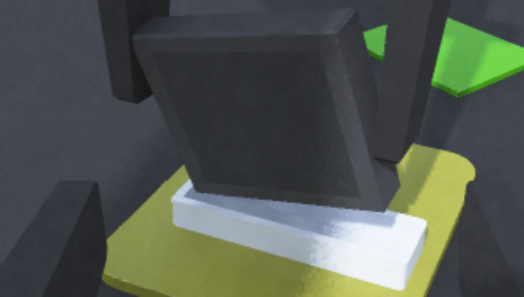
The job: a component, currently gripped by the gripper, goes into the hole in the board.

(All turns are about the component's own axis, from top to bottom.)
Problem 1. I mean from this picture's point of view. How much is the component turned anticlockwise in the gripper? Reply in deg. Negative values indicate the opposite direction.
-5

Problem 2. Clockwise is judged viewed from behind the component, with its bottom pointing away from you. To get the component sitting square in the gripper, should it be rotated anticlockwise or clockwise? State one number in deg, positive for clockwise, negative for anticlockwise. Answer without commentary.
-5

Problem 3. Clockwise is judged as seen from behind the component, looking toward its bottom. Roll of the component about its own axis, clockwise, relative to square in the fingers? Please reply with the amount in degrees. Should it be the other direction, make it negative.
5

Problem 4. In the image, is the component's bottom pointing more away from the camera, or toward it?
away
